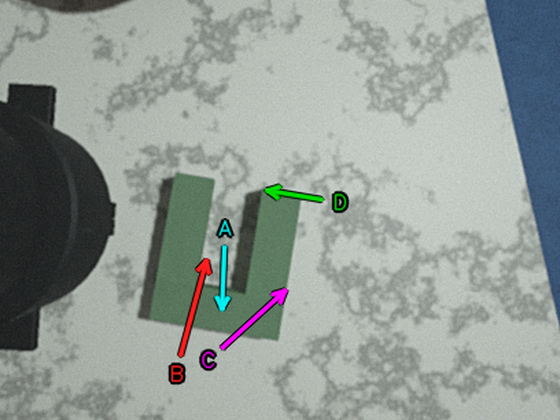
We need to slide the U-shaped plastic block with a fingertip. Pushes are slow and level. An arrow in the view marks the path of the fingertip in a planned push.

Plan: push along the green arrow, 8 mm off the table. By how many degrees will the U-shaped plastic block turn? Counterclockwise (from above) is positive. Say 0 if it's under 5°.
17
